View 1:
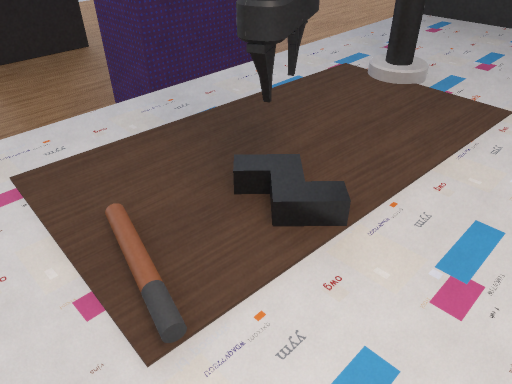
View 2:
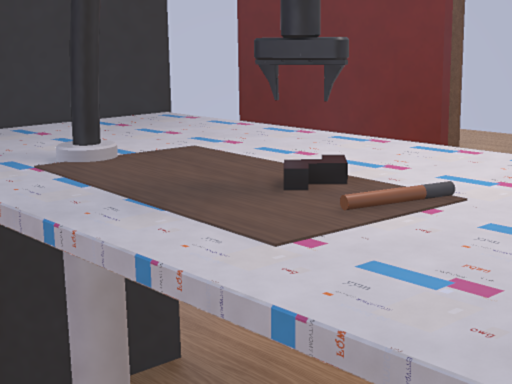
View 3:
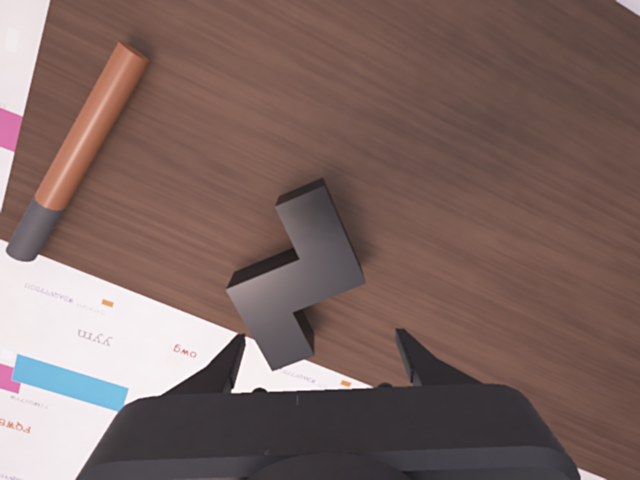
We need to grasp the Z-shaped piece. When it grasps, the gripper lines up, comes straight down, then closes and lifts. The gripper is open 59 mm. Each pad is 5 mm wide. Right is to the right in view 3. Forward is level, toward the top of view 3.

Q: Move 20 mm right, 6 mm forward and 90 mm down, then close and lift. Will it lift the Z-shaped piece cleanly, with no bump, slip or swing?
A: No.

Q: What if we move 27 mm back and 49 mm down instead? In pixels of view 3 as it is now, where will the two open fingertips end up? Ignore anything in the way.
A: [263, 330] and [373, 326]

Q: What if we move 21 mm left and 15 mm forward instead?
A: [188, 305] and [342, 300]

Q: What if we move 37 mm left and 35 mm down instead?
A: [178, 298] and [302, 294]

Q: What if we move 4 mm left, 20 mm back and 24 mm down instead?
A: [247, 347] and [373, 343]

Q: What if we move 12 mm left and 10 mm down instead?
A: [222, 325] and [362, 320]

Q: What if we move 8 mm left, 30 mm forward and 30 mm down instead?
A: [234, 241] and [367, 237]

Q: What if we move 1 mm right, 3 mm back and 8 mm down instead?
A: [252, 333] and [394, 328]

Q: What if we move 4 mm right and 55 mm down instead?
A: [270, 279] and [382, 276]
